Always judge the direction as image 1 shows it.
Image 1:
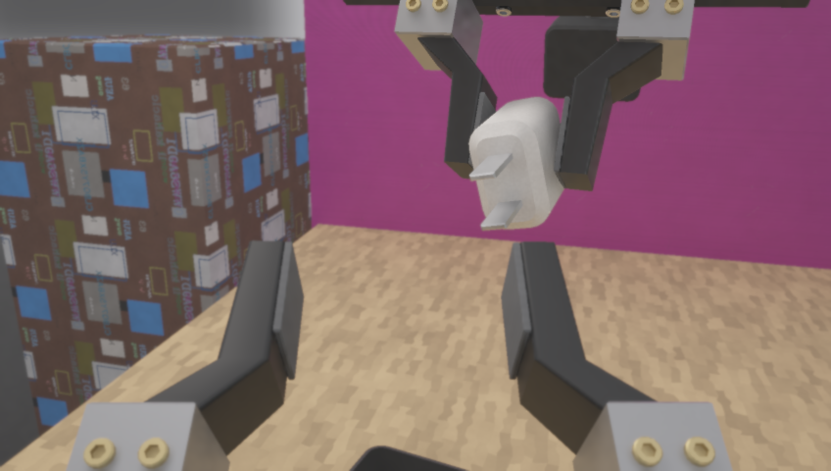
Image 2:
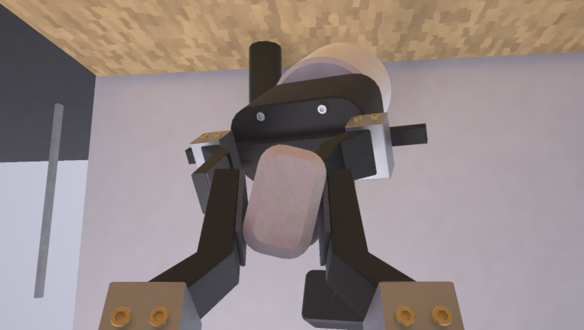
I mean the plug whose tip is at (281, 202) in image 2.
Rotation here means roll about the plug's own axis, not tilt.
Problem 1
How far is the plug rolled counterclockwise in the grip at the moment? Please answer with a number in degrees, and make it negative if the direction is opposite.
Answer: +13.3
